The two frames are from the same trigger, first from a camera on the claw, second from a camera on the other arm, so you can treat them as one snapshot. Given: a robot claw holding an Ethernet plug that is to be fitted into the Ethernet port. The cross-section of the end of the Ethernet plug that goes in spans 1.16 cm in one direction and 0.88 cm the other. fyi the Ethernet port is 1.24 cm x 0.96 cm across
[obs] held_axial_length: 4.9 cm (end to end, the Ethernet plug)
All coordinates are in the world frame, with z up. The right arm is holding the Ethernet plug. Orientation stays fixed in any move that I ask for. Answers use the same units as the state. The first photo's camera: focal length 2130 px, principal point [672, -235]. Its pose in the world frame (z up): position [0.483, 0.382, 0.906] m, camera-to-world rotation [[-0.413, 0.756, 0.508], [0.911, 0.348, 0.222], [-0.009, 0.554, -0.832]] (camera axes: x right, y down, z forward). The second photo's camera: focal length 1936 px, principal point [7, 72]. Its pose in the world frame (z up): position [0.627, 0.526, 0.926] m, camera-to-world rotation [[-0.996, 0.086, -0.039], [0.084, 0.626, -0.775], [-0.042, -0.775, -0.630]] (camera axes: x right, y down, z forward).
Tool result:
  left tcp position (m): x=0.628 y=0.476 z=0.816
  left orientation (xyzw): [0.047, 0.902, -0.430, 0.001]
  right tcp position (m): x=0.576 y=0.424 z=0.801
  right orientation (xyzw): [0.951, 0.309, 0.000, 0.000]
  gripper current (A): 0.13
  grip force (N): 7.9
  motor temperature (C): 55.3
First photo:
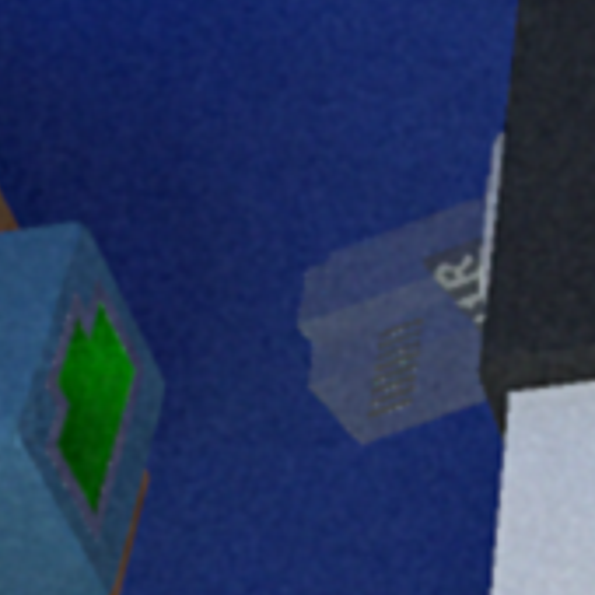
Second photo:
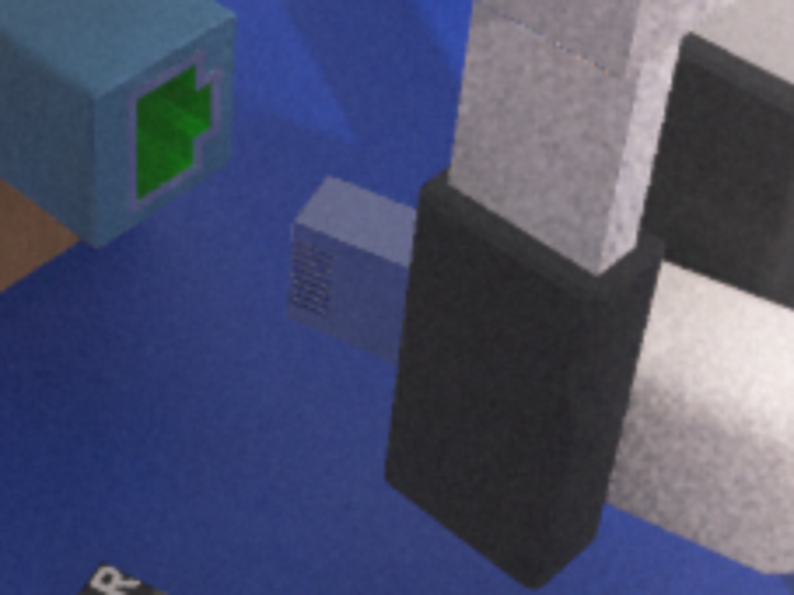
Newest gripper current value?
0.13 A

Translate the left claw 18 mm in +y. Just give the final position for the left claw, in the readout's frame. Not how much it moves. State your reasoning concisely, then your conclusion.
Now at x=0.628 y=0.476 z=0.816
Move by x=0.000 y=0.018 z=0.000
x: 0.628 + 0.000 = 0.628
y: 0.476 + 0.018 = 0.494
z: 0.816 + 0.000 = 0.816
Final answer: x=0.628 y=0.494 z=0.816

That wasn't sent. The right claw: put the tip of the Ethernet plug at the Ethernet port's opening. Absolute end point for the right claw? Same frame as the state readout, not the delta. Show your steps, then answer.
Now at x=0.576 y=0.424 z=0.801
Move by x=0.010 y=-0.014 z=0.002
x: 0.576 + 0.010 = 0.586
y: 0.424 - 0.014 = 0.410
z: 0.801 + 0.002 = 0.803
Final answer: x=0.586 y=0.410 z=0.803
